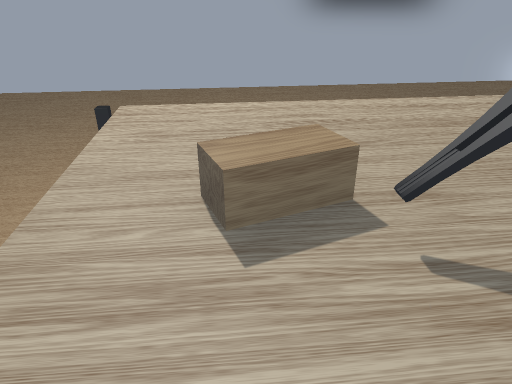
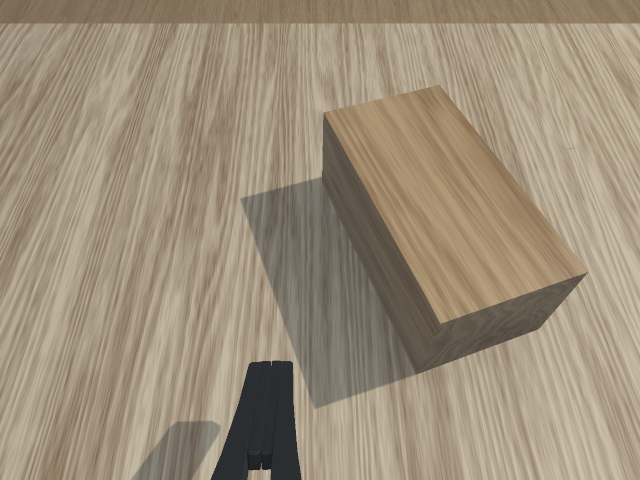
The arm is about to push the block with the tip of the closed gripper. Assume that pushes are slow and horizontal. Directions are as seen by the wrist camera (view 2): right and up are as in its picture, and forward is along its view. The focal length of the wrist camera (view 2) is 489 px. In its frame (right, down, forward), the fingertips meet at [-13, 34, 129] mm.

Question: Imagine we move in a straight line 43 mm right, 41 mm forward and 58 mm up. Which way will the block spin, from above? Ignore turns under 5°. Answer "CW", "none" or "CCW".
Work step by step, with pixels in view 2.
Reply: The push goes from [271, 367] to [408, 171].
In view 2, it goes mostly up.
The center of mass is at [428, 218]. Projected to the push's height, it's at [432, 205].
The push's line passes left of the center of mass.
Pushing up, left of the center of mass, turns it clockwise.
Answer: CW

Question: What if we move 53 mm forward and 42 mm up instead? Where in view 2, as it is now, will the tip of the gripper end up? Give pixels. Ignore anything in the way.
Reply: [285, 217]
